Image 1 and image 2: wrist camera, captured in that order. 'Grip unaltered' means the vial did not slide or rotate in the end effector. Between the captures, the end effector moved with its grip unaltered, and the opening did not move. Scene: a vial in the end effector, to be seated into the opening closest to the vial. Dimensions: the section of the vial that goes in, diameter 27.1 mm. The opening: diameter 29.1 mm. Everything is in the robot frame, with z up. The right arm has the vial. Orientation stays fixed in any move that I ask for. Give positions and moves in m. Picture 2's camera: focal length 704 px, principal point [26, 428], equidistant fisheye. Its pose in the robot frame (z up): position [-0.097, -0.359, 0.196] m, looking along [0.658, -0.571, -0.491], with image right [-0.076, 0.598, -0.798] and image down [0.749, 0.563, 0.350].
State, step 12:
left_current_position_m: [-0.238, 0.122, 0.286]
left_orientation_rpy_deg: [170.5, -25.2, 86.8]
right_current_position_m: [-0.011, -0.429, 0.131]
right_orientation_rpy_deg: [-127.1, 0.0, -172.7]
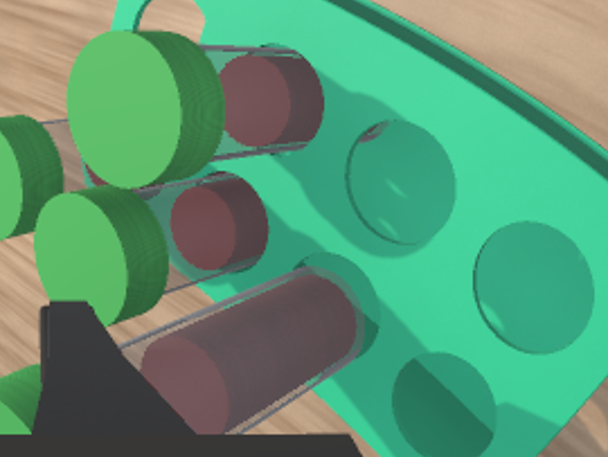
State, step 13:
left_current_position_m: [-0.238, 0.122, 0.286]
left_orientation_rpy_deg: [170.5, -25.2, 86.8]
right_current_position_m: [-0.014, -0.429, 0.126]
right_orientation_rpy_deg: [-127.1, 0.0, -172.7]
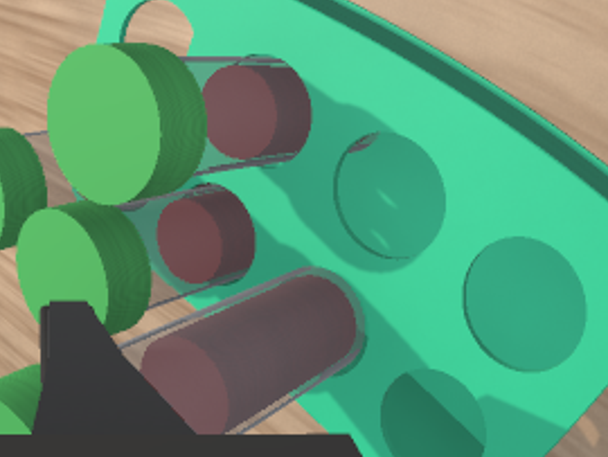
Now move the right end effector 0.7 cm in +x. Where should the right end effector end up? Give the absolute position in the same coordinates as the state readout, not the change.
[-0.007, -0.429, 0.126]
